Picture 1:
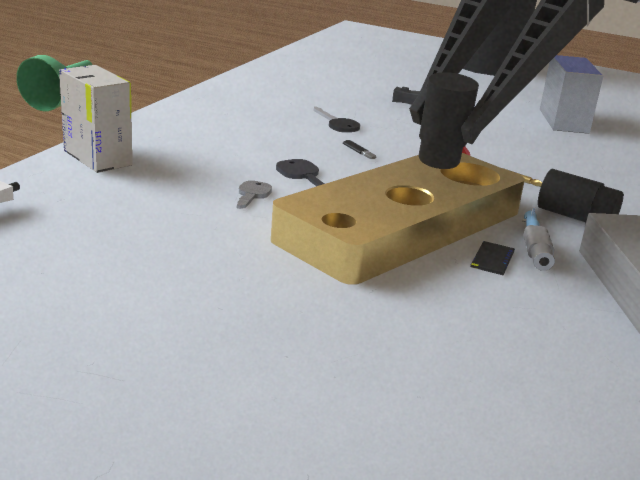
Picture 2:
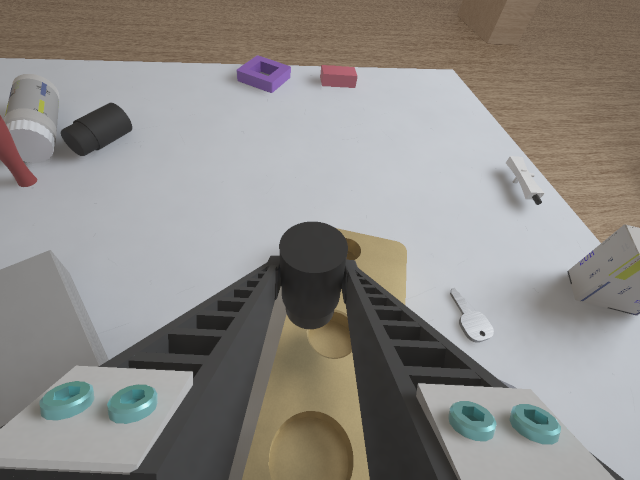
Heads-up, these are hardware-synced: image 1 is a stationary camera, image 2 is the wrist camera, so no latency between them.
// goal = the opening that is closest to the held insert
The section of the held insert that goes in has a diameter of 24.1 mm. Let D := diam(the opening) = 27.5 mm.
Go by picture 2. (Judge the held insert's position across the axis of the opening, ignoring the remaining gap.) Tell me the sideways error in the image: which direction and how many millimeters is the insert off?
Left, 14.9 mm

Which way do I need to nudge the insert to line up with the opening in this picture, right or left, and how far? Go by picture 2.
Right, 14.9 mm

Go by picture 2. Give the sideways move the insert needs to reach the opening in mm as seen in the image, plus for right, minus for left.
+14.9 mm

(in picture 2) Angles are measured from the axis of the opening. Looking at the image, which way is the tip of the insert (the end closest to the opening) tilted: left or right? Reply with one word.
right

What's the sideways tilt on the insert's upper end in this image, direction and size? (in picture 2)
Left, 4°

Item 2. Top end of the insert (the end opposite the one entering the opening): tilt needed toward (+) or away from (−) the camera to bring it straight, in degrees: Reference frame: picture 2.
3°

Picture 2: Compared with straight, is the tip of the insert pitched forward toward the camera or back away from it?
The tip is pitched forward toward the camera.

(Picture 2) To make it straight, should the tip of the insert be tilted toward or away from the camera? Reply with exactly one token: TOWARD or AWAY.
AWAY
